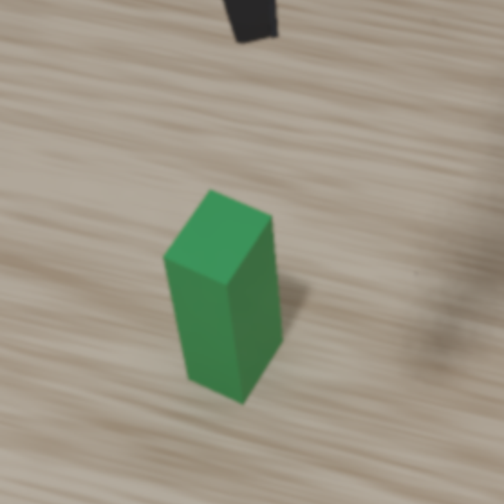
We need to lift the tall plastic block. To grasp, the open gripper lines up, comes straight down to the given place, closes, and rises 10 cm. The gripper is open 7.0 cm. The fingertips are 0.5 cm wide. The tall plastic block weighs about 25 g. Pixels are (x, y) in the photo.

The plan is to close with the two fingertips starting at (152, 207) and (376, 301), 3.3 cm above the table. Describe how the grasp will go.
The fingers miss it, and close on air.
